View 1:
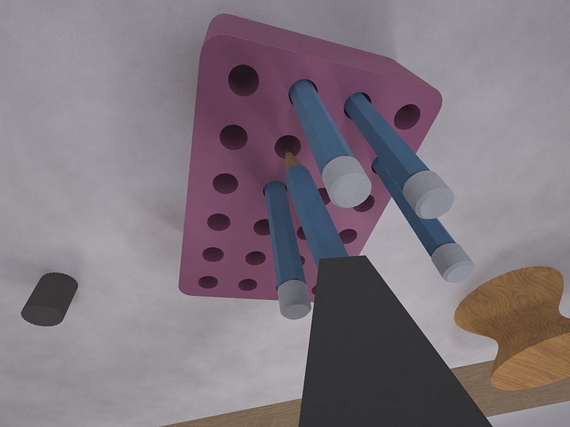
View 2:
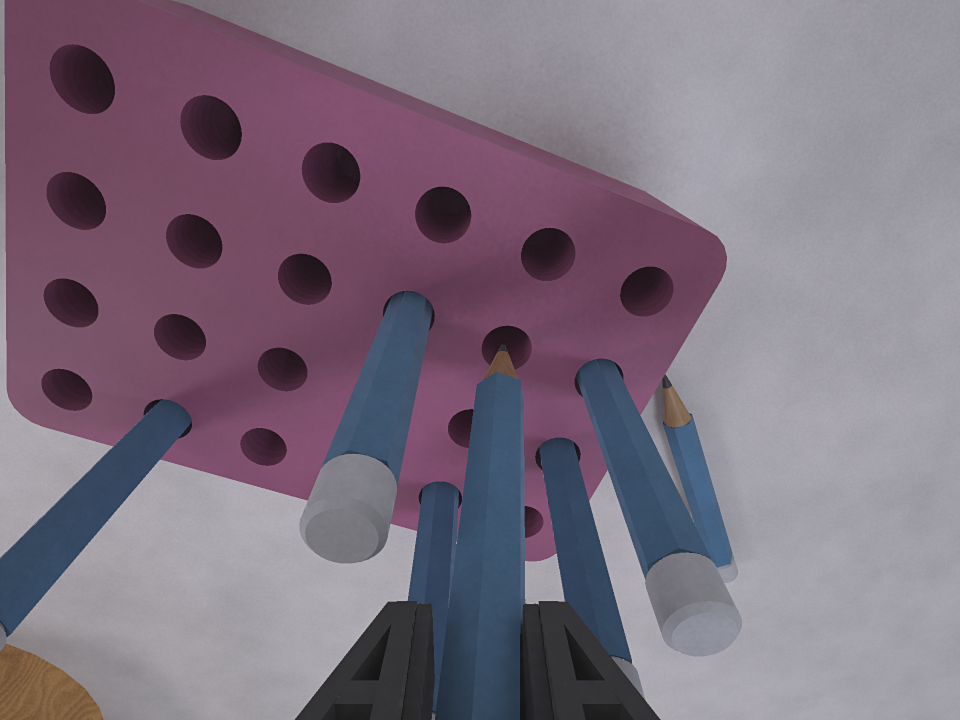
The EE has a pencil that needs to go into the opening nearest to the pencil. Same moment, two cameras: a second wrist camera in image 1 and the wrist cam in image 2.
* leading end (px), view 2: x=503, y=346
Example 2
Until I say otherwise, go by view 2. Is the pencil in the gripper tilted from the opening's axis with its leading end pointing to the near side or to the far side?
near side
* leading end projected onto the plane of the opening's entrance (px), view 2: x=503, y=345
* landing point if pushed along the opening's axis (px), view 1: x=286, y=149
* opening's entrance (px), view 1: x=287, y=147
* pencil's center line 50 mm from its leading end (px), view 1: x=316, y=222
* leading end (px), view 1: x=286, y=149
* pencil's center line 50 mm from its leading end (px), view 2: x=494, y=494
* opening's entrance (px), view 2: x=506, y=348
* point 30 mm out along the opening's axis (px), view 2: x=513, y=414
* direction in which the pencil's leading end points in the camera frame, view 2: [0.07, -0.51, 0.86]
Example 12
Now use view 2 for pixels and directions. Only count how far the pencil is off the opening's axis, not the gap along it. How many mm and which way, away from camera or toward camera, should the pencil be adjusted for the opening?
0.9 mm away from the camera.
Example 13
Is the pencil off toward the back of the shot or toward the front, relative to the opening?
Toward the front
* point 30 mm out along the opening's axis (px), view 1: x=297, y=183
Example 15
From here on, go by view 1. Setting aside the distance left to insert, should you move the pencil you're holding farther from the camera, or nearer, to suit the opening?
Nearer
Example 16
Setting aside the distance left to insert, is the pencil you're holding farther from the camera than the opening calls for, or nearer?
Farther
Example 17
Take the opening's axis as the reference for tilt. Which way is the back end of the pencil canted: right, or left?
It's canted right.
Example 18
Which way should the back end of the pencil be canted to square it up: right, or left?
It should be canted left.
